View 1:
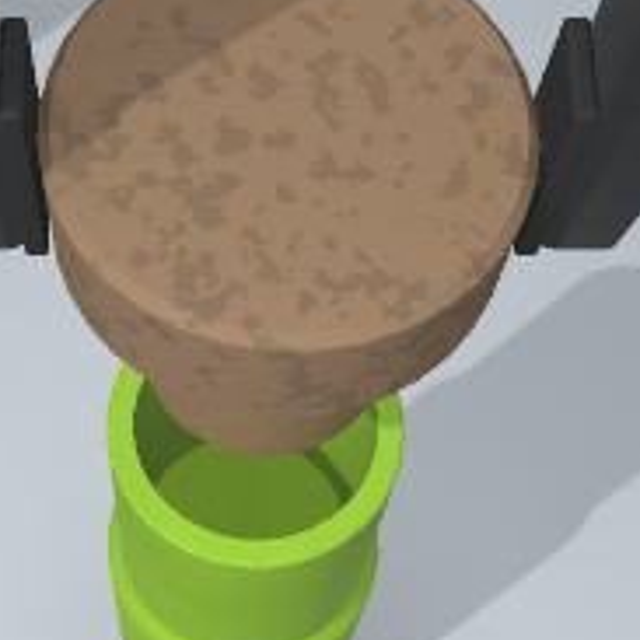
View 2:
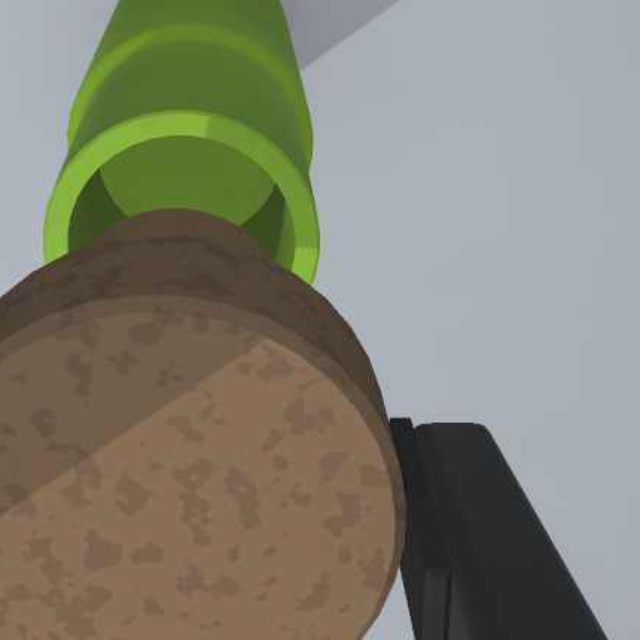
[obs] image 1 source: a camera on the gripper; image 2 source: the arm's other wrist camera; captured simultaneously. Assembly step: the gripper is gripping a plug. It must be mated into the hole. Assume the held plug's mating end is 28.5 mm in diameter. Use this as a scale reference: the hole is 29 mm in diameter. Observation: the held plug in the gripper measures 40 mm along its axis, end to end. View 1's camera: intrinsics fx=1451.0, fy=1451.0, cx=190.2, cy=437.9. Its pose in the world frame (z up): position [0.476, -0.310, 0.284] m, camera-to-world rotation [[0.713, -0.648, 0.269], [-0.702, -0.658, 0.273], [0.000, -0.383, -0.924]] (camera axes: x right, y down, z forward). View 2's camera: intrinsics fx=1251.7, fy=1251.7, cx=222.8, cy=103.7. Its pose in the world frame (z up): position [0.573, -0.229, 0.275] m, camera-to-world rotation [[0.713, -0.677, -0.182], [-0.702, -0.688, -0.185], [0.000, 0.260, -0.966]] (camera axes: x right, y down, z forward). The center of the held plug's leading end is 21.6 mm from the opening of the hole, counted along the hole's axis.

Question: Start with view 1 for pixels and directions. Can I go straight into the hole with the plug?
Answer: Yes. It's lined up and straight, so push it straight in.
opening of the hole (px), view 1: (255, 423)
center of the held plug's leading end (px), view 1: (264, 342)
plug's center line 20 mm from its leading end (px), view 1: (274, 246)
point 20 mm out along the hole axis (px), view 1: (263, 349)
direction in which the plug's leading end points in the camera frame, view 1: [0.00, 0.38, 0.92]
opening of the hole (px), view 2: (181, 244)
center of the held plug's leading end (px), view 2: (175, 316)
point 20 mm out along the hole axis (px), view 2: (175, 310)
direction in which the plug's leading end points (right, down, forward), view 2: [0.00, -0.26, 0.96]
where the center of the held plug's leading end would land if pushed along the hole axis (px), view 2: (181, 244)
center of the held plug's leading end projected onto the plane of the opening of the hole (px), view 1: (255, 423)

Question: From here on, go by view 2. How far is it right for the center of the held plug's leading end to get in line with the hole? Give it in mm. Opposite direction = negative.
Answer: 0.0
